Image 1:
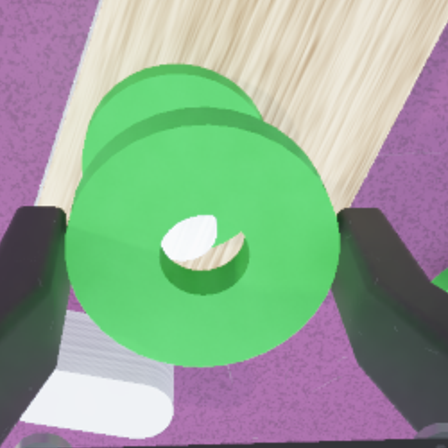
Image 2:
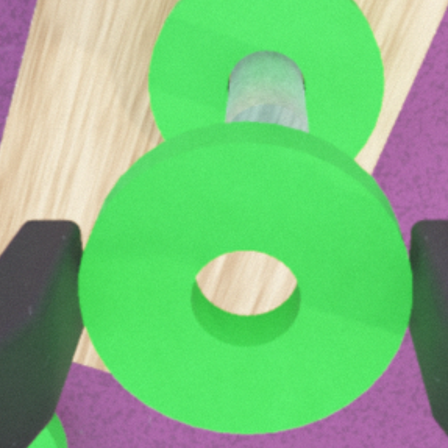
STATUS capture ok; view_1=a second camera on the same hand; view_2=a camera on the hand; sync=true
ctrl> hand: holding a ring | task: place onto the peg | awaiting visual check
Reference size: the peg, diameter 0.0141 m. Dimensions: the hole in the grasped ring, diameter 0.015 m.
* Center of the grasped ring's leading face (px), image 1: [202, 232]
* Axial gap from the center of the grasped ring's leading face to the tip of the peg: 22.0 mm
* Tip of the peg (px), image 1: [182, 230]
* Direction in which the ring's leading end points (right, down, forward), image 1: [-0.10, -0.53, 0.84]
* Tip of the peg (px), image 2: [266, 146]
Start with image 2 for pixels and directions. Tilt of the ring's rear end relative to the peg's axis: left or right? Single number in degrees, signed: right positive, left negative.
0
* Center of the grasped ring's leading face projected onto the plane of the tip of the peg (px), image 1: [196, 181]
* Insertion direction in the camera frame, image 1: [-0.10, -0.53, 0.84]
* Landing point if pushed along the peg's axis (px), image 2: [249, 207]
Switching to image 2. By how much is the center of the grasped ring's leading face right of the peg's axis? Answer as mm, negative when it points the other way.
-2.5
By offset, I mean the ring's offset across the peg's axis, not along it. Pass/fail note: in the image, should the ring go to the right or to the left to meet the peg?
To the right
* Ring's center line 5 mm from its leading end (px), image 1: [203, 246]
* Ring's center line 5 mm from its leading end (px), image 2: [246, 287]
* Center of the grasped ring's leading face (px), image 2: [247, 270]
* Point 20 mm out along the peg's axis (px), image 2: [266, 196]
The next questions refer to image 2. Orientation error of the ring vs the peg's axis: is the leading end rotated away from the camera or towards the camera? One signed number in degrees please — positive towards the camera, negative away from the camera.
0
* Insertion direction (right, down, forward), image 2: [0.00, -0.45, 0.90]
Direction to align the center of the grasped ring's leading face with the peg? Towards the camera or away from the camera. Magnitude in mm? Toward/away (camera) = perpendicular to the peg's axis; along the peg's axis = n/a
Towards, 10.8 mm
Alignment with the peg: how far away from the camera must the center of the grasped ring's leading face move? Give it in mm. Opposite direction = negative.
-10.8
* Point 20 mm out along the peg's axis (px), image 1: [185, 280]
